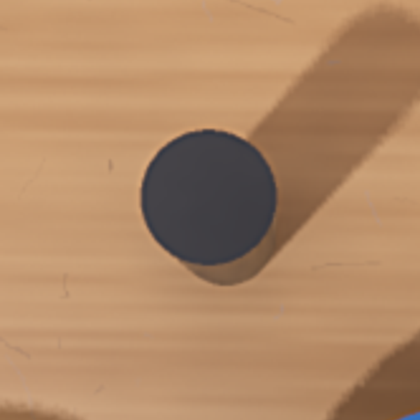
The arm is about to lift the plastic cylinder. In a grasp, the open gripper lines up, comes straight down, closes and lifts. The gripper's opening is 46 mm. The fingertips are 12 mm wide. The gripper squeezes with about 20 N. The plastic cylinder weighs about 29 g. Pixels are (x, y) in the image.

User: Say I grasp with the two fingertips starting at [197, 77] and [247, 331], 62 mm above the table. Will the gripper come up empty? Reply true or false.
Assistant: false
